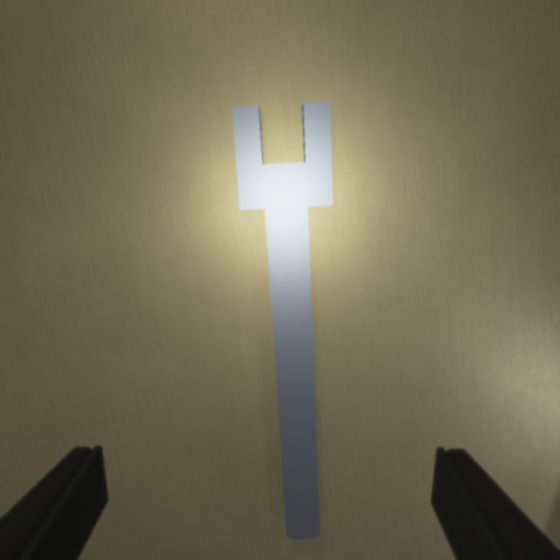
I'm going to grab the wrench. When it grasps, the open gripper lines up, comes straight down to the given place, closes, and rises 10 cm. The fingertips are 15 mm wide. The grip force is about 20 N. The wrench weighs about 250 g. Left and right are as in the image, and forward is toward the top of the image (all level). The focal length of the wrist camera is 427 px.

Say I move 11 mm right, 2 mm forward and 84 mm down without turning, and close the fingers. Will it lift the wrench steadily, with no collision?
Yes

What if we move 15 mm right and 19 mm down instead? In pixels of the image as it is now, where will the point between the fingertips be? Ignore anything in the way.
(328, 424)
